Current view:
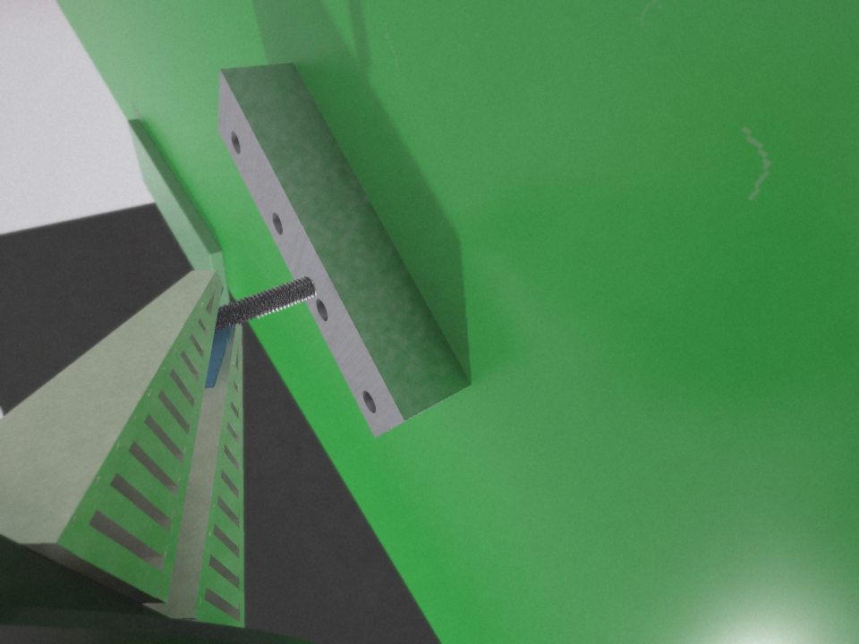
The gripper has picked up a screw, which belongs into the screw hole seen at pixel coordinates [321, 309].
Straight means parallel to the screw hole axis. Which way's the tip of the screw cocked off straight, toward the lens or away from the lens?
Toward

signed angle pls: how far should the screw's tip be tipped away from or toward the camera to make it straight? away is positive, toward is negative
+5°

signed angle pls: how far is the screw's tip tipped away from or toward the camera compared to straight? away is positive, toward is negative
-5°

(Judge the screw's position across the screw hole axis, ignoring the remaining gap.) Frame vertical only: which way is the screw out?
Toward the top

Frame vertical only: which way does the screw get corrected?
Toward the bottom

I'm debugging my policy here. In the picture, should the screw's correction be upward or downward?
Downward

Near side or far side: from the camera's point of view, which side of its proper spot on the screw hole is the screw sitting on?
Near side
